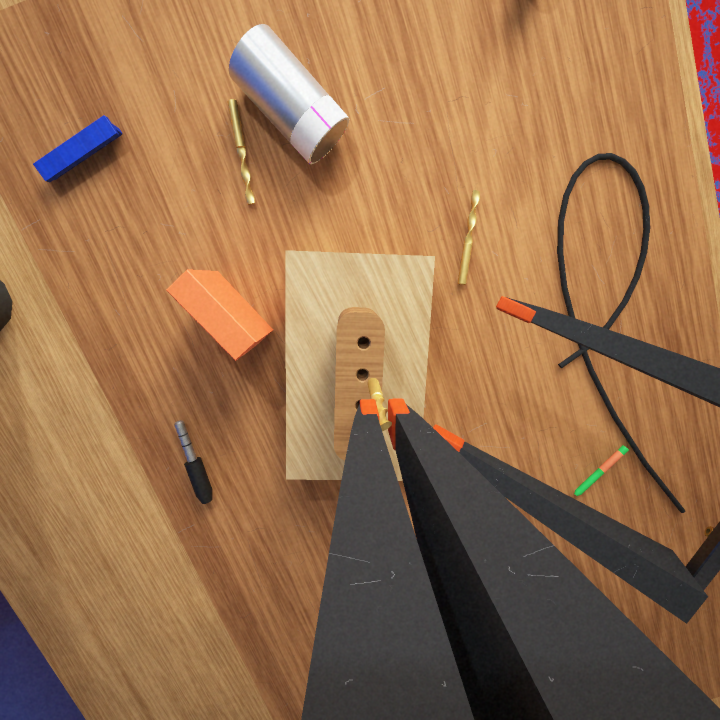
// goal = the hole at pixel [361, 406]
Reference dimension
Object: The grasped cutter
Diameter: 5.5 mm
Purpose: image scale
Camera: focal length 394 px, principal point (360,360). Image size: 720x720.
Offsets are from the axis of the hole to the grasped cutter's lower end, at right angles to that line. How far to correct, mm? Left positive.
8.0 mm
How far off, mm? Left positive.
-8.0 mm
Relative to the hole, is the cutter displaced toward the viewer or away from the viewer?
Toward the viewer
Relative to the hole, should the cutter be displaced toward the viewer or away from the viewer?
Away from the viewer
